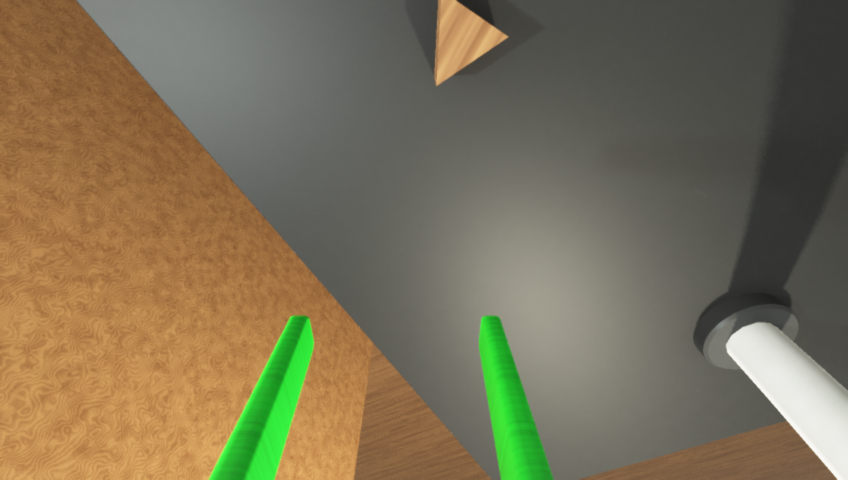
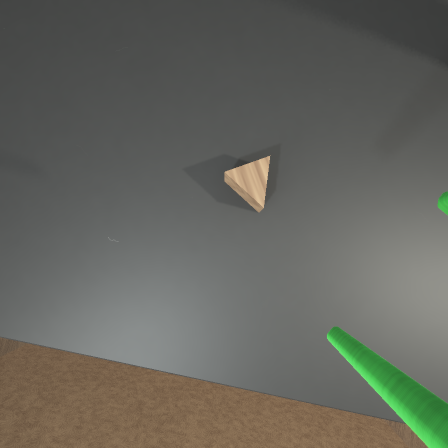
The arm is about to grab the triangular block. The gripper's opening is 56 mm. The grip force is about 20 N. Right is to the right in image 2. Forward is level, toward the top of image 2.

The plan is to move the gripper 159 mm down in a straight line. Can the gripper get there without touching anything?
Yes.
